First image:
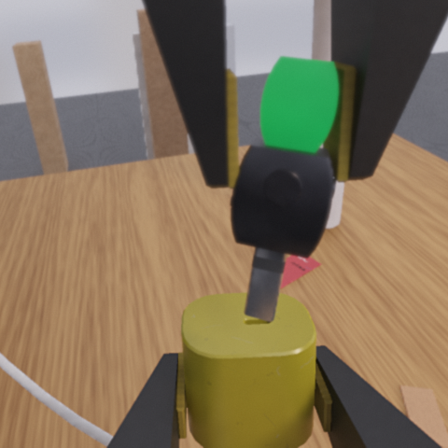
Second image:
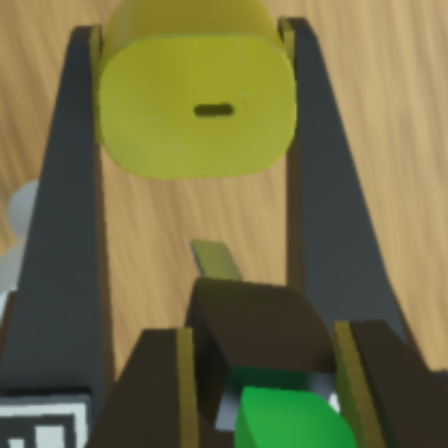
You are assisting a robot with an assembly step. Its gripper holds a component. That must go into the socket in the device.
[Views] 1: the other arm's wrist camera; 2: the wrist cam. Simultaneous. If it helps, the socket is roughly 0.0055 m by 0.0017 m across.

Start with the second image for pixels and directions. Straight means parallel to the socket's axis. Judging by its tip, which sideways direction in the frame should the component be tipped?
Right
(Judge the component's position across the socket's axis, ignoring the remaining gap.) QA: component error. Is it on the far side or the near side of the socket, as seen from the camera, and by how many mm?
Far side, 13.7 mm
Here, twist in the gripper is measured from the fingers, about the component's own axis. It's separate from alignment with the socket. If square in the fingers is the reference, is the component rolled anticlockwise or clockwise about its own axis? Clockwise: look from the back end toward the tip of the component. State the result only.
Clockwise
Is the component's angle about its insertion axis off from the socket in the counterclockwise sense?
No.
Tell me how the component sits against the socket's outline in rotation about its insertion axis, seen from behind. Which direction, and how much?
Clockwise, 15 degrees
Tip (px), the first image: [258, 316]
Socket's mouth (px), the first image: [257, 320]
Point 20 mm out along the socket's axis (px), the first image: [255, 233]
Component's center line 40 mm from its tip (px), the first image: [303, 78]
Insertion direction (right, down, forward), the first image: [0.06, 0.96, 0.28]
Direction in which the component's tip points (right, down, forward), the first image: [-0.11, 0.95, 0.28]
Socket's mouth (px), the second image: [213, 110]
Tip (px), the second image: [208, 245]
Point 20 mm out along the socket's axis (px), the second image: [223, 177]
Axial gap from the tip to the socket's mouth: 11.1 mm
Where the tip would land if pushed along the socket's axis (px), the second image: [203, 203]
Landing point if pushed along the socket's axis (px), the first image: [259, 369]
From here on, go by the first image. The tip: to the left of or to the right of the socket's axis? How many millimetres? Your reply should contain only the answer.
Right, 0.3 mm
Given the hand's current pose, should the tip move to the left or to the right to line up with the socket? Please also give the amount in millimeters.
Left, 0.3 mm
